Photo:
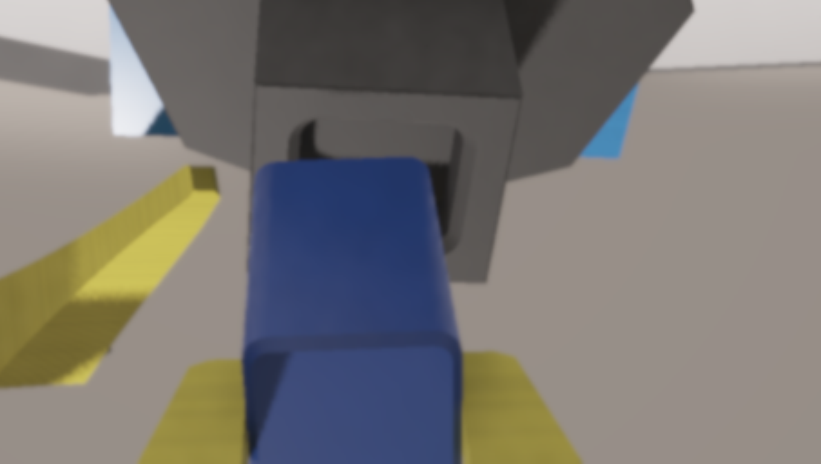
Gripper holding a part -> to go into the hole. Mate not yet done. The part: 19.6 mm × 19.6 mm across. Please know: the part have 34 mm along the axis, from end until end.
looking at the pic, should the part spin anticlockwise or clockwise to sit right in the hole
clockwise

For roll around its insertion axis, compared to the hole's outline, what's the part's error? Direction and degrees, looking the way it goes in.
Counterclockwise 6°

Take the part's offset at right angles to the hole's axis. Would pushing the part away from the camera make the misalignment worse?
No

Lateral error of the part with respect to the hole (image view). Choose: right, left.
Left

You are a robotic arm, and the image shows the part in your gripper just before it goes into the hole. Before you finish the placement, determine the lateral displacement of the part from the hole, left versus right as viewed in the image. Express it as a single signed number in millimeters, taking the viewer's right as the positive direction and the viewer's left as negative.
-4.2 mm

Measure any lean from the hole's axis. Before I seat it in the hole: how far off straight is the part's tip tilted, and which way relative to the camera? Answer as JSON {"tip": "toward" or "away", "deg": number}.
{"tip": "away", "deg": 12}

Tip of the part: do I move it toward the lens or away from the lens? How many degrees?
Toward the lens, 12°
